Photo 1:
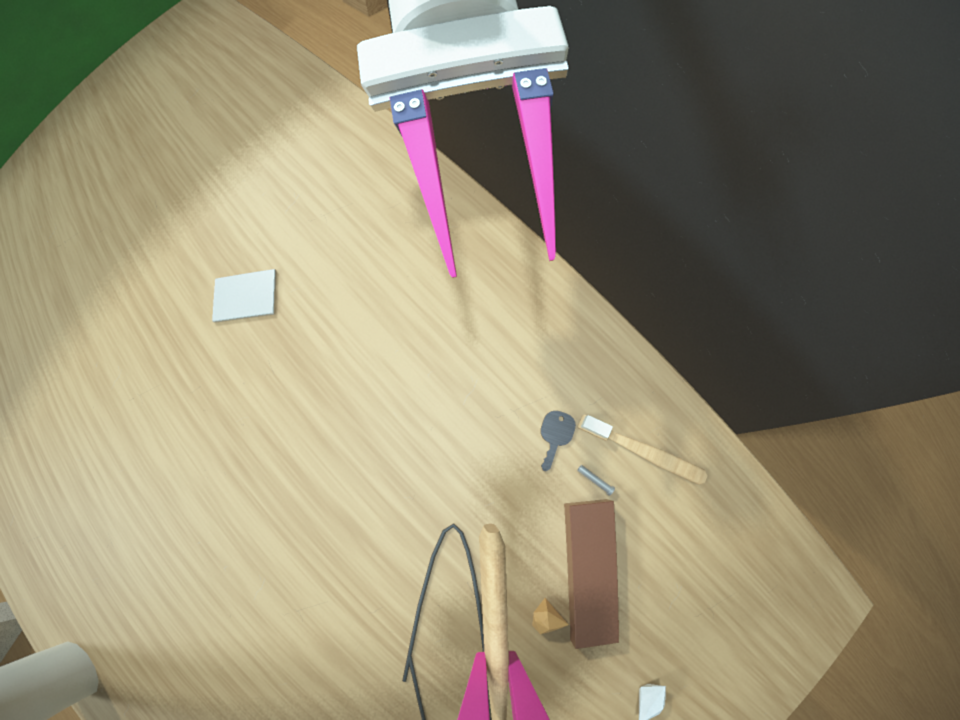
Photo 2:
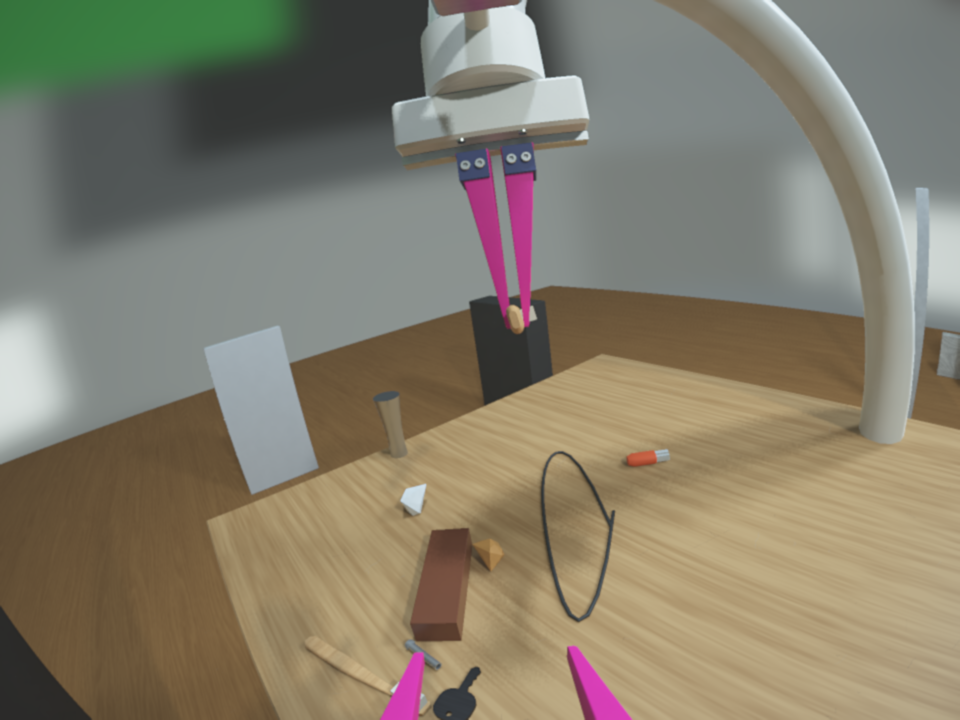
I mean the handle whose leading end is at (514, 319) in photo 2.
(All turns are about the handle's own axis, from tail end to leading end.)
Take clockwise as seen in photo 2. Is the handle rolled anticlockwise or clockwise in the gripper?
Anticlockwise

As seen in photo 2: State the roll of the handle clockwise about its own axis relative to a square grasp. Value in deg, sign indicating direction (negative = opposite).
-10.8

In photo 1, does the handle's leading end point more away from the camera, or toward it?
Toward
